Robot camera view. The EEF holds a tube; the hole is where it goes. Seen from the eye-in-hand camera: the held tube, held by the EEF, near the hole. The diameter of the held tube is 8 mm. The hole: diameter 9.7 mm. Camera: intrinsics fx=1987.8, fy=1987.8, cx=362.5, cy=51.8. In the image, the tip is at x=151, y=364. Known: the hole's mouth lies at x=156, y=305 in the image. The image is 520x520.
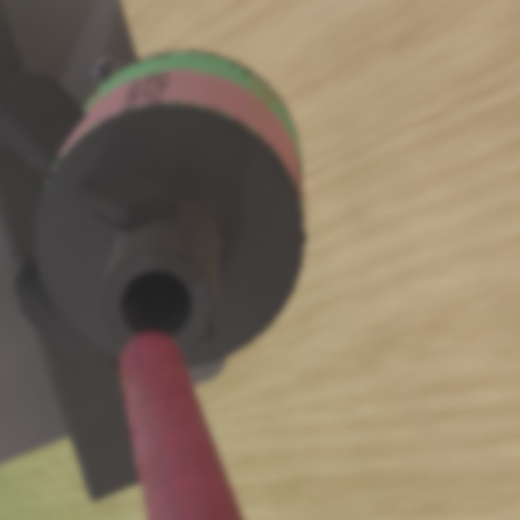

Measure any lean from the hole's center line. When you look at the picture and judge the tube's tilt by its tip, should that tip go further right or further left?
The tip should go further right.
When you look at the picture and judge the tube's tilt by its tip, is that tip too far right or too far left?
The tip is too far left.
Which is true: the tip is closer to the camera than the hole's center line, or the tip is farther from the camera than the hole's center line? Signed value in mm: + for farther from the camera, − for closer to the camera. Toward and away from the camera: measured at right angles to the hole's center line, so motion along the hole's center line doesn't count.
3.9
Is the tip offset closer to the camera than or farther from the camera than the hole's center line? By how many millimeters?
3.9 mm farther
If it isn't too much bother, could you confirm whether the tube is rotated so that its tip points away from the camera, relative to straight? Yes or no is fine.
Yes
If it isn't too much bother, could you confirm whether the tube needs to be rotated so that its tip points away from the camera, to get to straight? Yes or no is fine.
No
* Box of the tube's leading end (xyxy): [120, 332, 182, 395]
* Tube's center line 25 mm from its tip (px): x=161, y=398
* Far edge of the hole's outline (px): x=149, y=339
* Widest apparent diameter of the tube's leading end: 64 px
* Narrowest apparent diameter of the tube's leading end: 62 px
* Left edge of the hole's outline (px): x=120, y=298
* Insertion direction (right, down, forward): [-0.04, -0.16, 0.99]
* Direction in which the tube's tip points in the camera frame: [-0.15, 0.00, 0.99]
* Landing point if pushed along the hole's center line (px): x=157, y=334
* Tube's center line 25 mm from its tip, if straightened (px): x=137, y=432
